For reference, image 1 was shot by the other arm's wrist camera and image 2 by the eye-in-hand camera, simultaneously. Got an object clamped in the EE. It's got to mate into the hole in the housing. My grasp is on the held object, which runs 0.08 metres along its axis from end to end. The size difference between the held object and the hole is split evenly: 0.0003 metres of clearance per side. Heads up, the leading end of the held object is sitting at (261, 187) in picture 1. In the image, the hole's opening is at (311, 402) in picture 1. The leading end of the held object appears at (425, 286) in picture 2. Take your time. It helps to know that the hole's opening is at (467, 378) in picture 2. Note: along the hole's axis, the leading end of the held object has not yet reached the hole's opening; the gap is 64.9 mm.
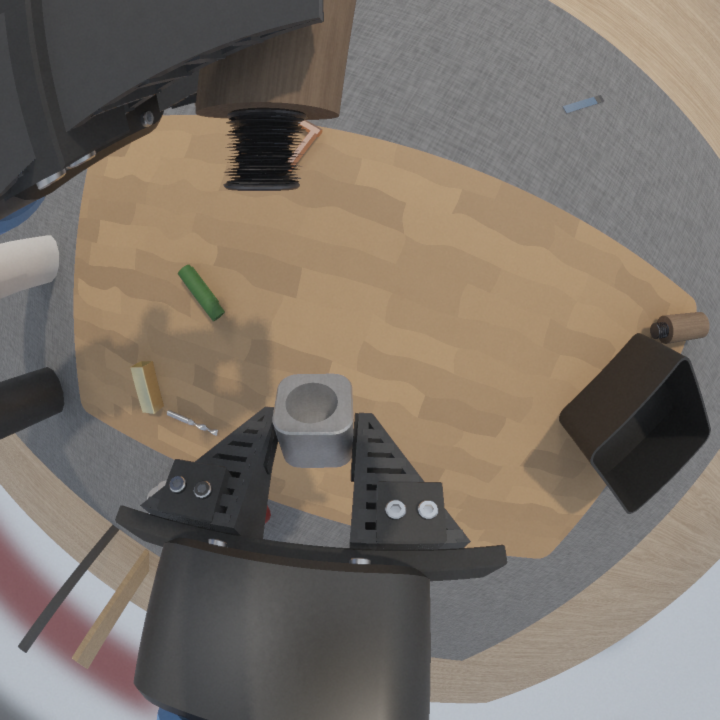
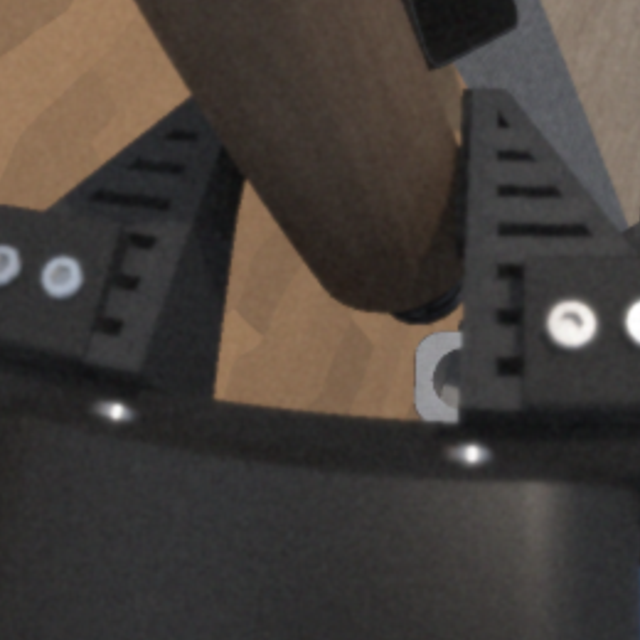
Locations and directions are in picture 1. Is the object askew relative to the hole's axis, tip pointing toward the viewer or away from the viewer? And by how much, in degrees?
toward, 7 degrees

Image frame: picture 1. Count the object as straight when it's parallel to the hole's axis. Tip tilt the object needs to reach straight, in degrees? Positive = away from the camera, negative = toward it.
+7°
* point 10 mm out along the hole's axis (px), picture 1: (308, 380)
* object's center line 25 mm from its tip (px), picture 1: (272, 69)
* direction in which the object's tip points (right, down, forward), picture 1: [-0.12, 0.82, 0.56]
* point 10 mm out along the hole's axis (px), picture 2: (462, 364)
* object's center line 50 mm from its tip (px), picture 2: (312, 78)
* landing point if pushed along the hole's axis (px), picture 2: (466, 400)
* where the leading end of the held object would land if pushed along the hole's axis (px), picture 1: (293, 401)

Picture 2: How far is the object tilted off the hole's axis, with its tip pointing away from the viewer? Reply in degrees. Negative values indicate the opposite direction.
-9

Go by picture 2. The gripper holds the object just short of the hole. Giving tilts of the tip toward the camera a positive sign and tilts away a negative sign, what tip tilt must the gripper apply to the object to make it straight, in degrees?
-9°
